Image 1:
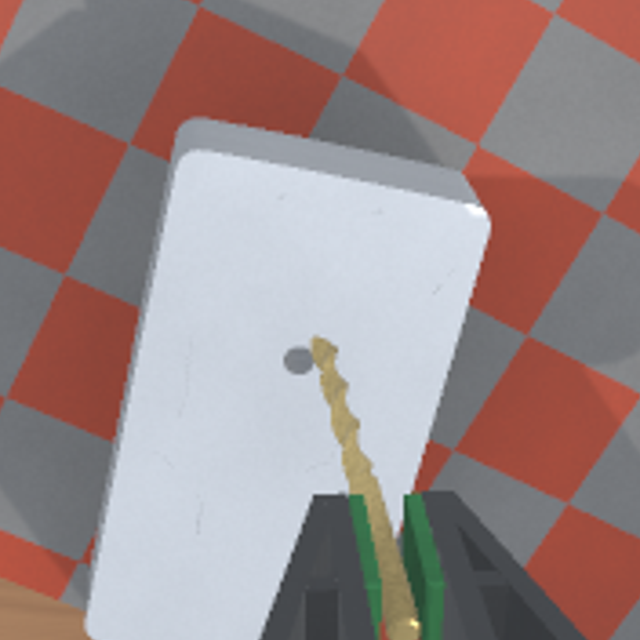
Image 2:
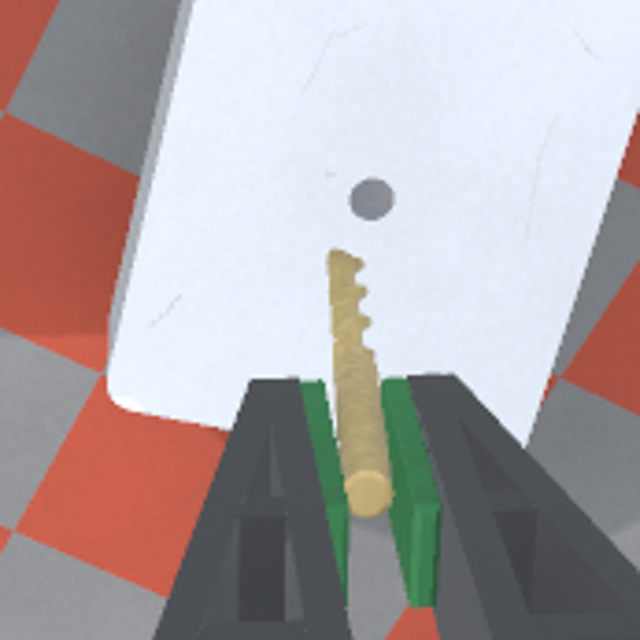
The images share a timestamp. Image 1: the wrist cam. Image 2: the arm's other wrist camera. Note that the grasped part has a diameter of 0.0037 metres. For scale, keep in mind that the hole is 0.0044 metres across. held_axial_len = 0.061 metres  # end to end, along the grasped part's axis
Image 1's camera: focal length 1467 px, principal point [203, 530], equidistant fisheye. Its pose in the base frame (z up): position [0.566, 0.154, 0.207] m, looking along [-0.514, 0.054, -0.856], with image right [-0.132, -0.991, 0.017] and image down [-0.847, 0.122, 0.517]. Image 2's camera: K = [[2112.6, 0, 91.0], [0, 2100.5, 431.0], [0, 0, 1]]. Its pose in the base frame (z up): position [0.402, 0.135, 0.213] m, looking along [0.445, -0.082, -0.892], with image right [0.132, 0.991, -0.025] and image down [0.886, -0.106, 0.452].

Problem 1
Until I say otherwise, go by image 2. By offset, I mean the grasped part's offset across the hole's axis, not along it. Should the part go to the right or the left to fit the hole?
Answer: It should go to the right.
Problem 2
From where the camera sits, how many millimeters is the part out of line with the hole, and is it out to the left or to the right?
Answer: 4 mm, to the left
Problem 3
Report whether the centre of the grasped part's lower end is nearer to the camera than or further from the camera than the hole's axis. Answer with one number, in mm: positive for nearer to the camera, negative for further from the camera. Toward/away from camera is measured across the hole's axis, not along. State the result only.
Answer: -4
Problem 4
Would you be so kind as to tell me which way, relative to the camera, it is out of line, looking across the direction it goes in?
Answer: Away from the camera
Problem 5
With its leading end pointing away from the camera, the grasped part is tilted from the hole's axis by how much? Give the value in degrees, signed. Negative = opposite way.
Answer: 7
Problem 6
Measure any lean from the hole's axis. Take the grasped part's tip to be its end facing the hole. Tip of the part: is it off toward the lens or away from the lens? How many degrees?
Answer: Away from the lens, 7°
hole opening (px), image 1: [299, 360]
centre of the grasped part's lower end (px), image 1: [322, 343]
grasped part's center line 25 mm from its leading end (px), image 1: [351, 444]
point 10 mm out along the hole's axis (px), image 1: [304, 391]
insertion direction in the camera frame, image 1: [-0.02, -0.52, 0.86]
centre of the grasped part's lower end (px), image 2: [345, 260]
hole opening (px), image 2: [372, 199]
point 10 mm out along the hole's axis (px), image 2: [381, 236]
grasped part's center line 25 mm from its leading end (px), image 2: [352, 339]
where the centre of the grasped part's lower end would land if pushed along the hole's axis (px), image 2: [341, 243]
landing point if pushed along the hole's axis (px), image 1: [319, 330]
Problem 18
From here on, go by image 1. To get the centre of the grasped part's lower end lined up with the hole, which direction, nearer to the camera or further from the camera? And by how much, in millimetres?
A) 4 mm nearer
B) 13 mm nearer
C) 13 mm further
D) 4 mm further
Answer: D
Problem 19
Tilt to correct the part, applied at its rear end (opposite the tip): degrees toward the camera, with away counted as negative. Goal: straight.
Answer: 7°
